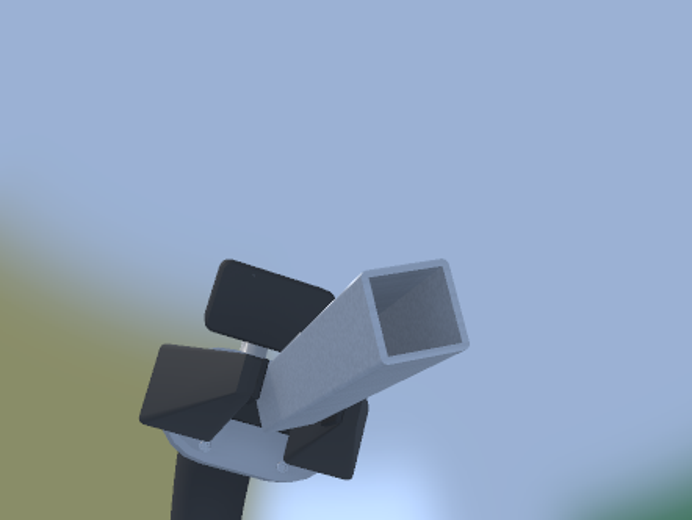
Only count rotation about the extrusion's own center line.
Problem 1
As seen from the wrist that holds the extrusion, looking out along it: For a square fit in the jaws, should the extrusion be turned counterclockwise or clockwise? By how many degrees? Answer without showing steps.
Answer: counterclockwise, 27°
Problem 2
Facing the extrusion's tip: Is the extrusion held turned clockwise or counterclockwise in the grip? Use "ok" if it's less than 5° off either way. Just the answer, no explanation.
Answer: counterclockwise
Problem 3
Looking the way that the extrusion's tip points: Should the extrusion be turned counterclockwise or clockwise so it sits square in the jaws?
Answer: counterclockwise
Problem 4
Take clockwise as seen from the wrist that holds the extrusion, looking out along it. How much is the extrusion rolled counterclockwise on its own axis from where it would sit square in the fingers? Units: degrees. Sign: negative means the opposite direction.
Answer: -27
